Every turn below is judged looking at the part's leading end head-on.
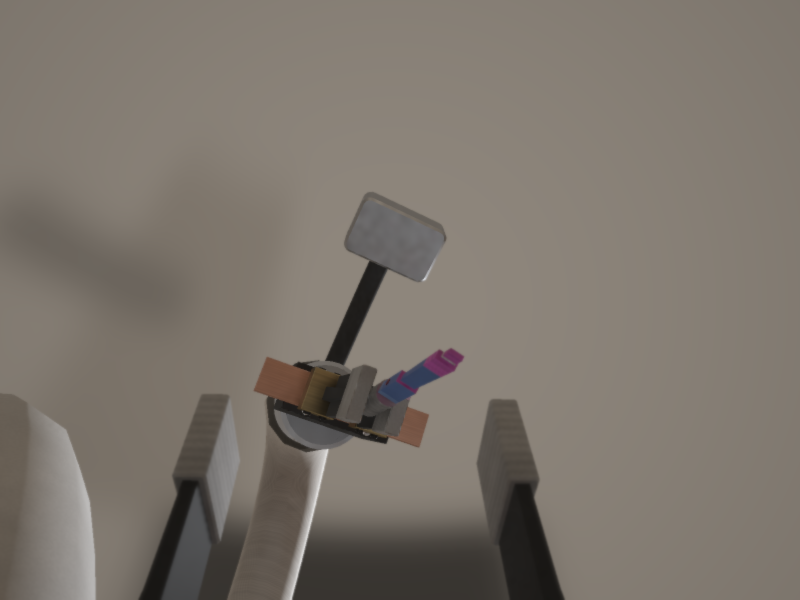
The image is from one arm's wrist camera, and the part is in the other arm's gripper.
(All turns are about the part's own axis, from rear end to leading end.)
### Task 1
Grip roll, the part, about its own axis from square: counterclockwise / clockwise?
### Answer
Clockwise
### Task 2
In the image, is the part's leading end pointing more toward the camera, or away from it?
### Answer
Toward
